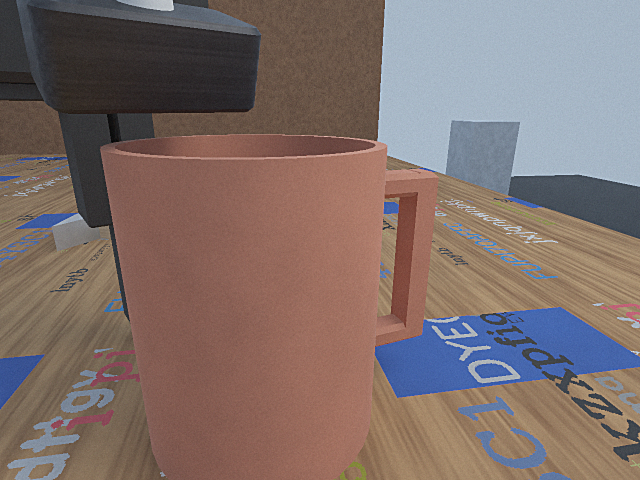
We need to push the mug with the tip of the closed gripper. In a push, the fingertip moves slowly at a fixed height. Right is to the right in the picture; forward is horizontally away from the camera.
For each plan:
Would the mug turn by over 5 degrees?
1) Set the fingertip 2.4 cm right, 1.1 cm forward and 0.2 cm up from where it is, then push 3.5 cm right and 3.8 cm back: No.
